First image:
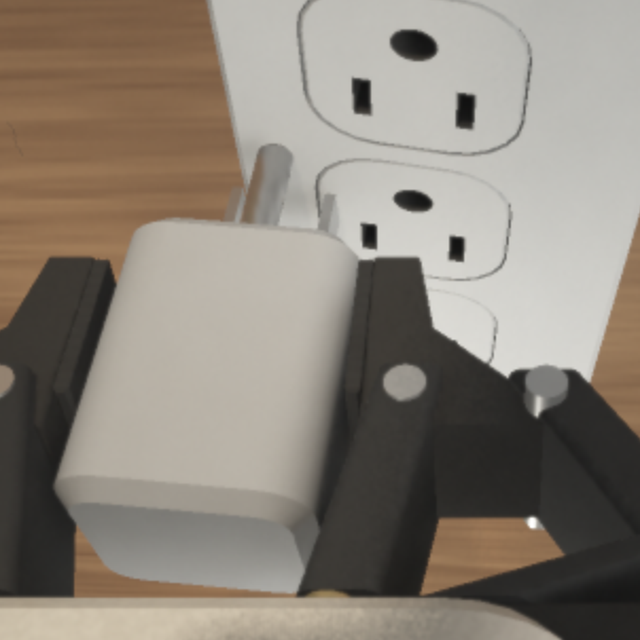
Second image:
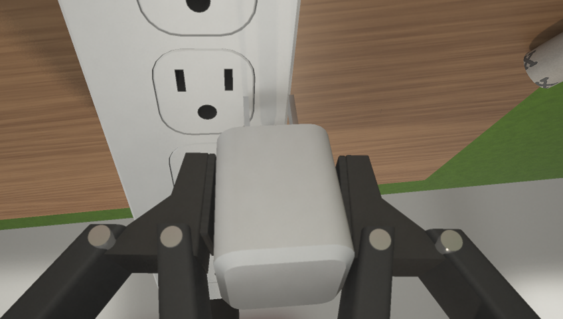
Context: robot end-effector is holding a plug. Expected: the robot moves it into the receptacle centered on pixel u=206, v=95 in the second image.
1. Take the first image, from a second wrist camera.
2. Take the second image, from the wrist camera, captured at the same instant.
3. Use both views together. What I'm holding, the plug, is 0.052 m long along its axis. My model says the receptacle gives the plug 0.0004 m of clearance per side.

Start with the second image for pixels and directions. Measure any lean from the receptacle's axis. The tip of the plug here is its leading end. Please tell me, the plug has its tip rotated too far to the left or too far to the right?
Too far to the right.
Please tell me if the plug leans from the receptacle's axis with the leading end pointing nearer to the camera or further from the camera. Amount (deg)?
3° nearer
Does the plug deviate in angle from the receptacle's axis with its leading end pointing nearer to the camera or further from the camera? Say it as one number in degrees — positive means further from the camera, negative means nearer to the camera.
-3
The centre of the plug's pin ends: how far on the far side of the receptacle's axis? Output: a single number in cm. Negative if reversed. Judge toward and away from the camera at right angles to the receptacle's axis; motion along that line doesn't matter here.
+0.9
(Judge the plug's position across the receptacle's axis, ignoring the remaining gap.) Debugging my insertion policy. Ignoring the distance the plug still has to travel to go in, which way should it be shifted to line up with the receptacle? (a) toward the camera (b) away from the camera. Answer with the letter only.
a
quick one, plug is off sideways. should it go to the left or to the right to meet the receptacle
to the left
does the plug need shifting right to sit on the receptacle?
no
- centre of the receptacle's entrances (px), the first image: (413, 223)
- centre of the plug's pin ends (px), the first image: (282, 179)
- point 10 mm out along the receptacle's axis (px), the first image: (400, 285)
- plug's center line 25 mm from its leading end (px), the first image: (244, 339)
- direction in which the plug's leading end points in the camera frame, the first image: [0.09, -0.82, 0.57]
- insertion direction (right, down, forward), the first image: [0.13, -0.84, 0.53]
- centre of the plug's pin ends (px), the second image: (268, 116)
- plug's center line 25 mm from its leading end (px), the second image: (274, 183)
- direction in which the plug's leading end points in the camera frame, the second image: [-0.08, -0.77, 0.64]
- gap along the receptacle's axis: 0.1 cm
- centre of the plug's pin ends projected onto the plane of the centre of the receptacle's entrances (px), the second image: (268, 114)
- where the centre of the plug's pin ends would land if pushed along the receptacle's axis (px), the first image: (283, 176)
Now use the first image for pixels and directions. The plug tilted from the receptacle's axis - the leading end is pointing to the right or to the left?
left
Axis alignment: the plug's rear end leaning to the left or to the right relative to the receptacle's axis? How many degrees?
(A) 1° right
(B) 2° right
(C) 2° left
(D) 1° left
B
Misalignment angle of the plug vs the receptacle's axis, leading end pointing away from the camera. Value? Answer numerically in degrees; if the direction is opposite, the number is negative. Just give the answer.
+3
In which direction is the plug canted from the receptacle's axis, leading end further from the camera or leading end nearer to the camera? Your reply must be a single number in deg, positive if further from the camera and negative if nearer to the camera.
+3
